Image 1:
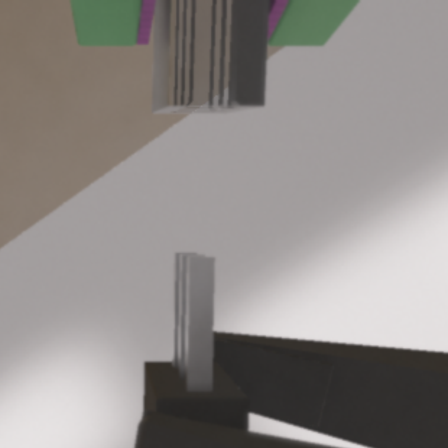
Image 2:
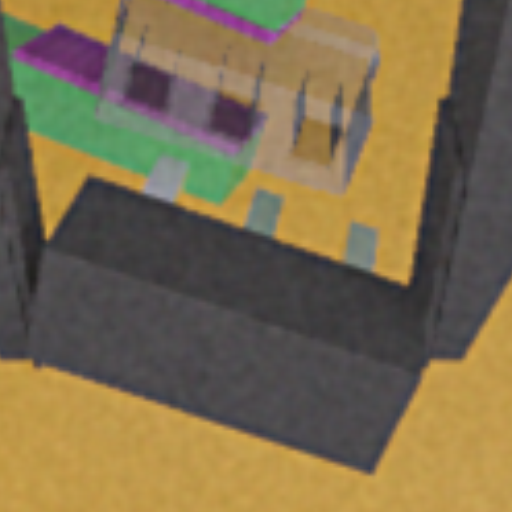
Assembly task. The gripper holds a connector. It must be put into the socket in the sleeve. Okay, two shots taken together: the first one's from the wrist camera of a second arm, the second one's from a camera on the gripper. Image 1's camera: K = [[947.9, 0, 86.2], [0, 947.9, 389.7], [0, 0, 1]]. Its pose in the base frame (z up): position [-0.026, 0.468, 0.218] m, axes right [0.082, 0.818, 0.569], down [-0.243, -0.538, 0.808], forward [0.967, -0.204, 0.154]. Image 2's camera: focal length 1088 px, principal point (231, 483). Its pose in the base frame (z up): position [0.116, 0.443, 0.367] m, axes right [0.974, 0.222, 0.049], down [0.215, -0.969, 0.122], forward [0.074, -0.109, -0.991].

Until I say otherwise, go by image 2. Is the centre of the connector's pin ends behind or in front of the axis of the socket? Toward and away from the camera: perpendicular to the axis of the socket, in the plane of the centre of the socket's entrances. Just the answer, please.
behind
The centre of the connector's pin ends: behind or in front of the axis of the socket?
behind
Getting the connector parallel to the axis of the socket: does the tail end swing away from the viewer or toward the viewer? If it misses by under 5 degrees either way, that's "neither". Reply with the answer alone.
neither
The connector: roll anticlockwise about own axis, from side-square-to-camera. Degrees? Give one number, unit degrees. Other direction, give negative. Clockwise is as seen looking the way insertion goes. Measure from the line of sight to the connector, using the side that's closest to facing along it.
-2
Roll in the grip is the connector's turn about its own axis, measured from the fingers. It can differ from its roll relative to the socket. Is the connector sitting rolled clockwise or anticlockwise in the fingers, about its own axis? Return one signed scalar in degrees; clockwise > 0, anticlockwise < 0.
16
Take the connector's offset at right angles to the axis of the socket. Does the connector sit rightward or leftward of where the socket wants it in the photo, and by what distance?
Rightward, 5.7 mm
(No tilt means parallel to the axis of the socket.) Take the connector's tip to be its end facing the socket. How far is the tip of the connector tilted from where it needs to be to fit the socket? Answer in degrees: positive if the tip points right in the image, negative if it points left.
+5°
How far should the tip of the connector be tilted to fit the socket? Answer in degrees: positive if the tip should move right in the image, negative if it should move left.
-5°
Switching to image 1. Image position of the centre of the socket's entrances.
(201, 110)
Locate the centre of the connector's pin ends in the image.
(192, 254)
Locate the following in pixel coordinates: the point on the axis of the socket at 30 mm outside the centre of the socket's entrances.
(195, 316)
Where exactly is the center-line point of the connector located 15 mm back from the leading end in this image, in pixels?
(190, 350)
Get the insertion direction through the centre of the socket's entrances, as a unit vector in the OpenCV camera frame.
[0.00, -0.97, -0.26]
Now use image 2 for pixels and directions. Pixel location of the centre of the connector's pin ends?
(266, 205)
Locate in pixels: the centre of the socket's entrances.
(232, 118)
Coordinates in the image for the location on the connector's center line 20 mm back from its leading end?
(241, 287)
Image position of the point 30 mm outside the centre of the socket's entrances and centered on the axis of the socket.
(214, 225)
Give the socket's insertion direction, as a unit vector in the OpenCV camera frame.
[0.07, -0.66, 0.75]
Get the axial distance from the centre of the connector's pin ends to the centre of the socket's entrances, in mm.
21.3
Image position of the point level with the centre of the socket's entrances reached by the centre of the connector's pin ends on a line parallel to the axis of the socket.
(273, 131)
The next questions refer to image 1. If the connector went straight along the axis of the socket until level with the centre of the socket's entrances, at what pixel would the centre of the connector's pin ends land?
(196, 111)
